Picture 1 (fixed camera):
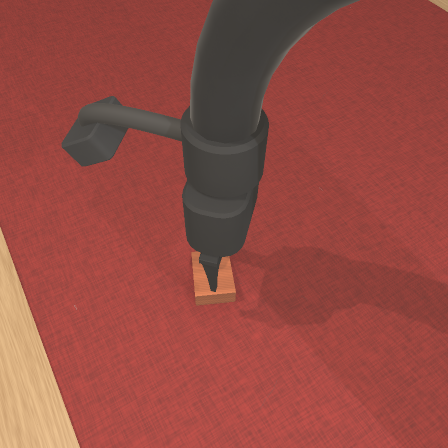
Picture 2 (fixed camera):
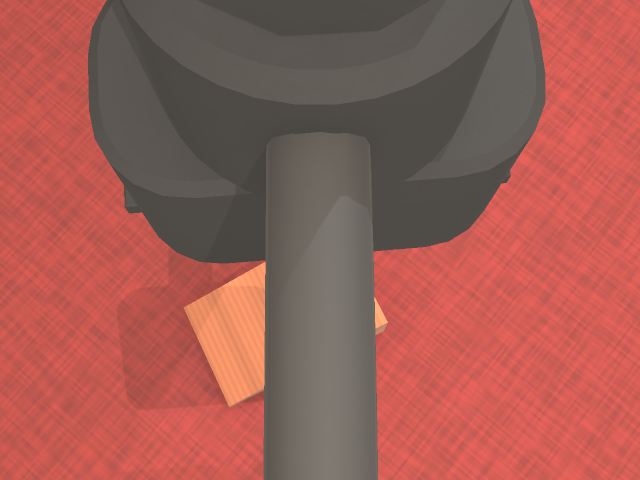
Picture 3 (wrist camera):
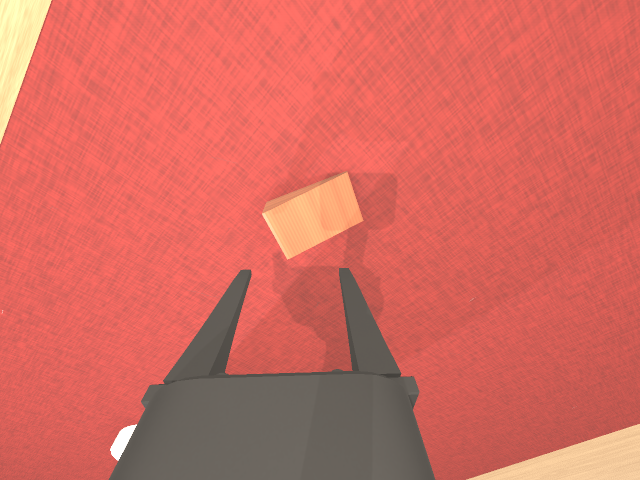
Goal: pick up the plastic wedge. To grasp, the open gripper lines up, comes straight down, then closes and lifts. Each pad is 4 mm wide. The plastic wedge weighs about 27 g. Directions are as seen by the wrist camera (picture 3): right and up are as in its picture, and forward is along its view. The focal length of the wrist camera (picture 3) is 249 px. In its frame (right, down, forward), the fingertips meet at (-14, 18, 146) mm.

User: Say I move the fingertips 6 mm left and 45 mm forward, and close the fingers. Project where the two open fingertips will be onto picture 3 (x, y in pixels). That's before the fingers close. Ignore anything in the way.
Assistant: (260, 264) and (327, 263)

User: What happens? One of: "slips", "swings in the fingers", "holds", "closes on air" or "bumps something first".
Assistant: closes on air
